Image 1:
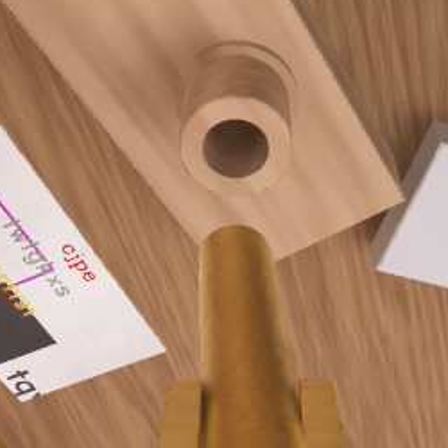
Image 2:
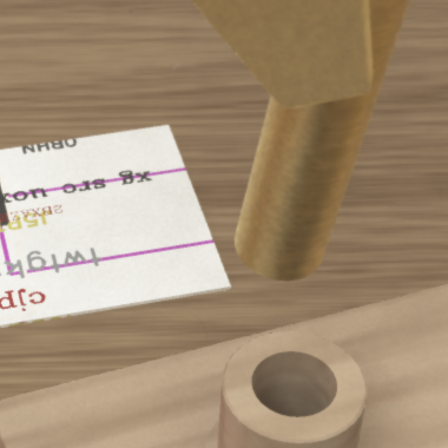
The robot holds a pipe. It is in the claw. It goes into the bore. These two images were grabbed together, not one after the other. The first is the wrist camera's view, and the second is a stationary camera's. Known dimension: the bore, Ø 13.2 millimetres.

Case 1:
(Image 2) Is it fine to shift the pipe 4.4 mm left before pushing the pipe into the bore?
No. That move goes the wrong way. Swing the pipe's back end 7° left and 4° away from the camera, pivoting on its tip. Move the pipe 4.4 mm right. Then push it straight in.
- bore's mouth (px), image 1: [235, 149]
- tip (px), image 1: [234, 257]
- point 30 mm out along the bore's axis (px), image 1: [233, 240]
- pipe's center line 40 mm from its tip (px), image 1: [249, 406]
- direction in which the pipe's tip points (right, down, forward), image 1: [-0.07, -0.54, 0.84]
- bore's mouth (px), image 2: [294, 383]
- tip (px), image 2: [279, 245]
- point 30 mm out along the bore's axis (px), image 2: [311, 244]
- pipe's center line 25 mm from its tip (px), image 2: [316, 118]
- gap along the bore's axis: 29.1 mm
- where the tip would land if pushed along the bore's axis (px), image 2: [266, 379]
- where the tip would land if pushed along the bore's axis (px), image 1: [237, 168]
